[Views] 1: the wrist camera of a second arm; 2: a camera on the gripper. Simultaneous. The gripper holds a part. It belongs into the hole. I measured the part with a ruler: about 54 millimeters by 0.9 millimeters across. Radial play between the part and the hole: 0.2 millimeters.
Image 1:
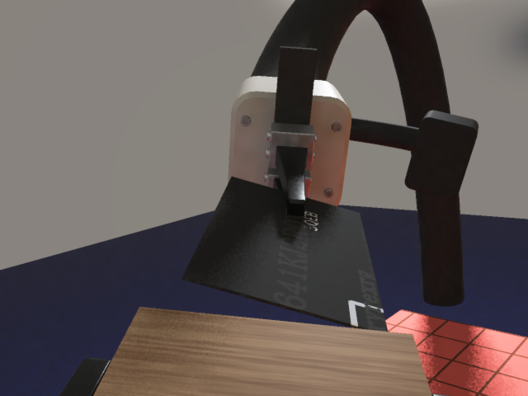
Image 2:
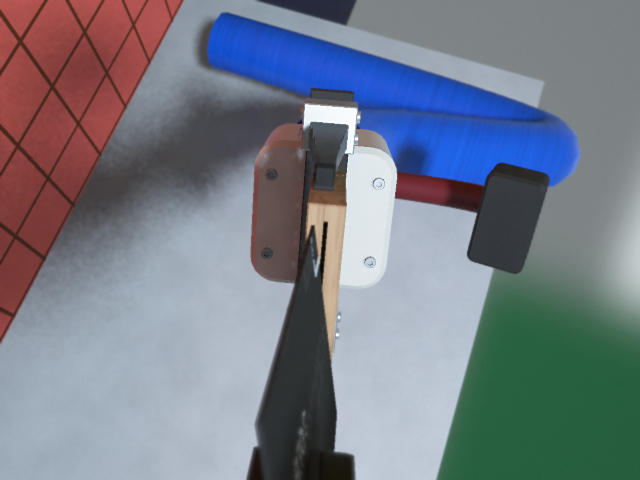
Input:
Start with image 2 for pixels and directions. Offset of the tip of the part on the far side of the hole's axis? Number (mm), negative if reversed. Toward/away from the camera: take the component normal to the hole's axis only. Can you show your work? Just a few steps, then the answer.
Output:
Image 2: tip at [324, 323], hole at [317, 314]
Image 1: tip at [285, 307], hole at [273, 337]
Let g be the gap along the axis, d the offset away from image 2's camera, and s the offset to the right in image 2
s ≈ 2.0 mm
In image 2 it looks 2.1 mm out along the axis: 0.43 g + 0.9 d - 0.01 s = 2.1
In image 1 it looks 7.5 mm out along the axis: 0.6 g + 0.02 d + 0.8 s = 7.5
Solving: g = 9.9 mm, d = -2.4 mm
Answer: -2.4
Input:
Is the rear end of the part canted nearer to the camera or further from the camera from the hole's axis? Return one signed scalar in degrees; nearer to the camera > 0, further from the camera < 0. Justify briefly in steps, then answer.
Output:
Tip at [324, 323]
50 mm back along its center line: [309, 438]
If it were straight, that would be at [318, 442]
The difference has a component of 3.7 px nearer to the camera
At about 4.54 px/mm, that's 3.7 / 4.54 = 0.8 mm
Its rear end leans asin(0.8 / 50) = 1° that way, so its tip points further from the camera
Answer: 1
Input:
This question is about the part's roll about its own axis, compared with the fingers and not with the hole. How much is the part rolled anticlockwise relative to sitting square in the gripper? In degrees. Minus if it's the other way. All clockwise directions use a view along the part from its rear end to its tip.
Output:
11
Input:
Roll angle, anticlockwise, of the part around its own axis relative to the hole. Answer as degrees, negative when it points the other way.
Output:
11
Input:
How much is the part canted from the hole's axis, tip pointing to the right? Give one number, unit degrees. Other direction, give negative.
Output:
2
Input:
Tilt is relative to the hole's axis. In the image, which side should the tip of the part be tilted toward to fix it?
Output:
Left
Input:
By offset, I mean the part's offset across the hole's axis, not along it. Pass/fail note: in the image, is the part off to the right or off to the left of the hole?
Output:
Off to the right
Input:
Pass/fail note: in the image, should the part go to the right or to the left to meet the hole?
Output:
To the left
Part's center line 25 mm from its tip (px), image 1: [289, 262]
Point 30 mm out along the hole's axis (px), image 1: [278, 273]
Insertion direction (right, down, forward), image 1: [-0.07, 0.37, -0.93]
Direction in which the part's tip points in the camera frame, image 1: [-0.08, 0.33, -0.94]
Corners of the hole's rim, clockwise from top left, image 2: [323, 224], [327, 225], [312, 396], [308, 396]
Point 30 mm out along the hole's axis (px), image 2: [313, 370]
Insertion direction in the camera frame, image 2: [0.03, -0.32, 0.95]
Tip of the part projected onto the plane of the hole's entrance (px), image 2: [325, 307]
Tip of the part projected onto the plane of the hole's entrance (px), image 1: [284, 331]
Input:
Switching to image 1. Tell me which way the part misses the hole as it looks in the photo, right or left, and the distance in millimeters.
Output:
Right, 2.5 millimeters
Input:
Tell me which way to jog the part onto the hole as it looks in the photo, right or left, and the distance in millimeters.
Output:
Left, 2.5 millimeters
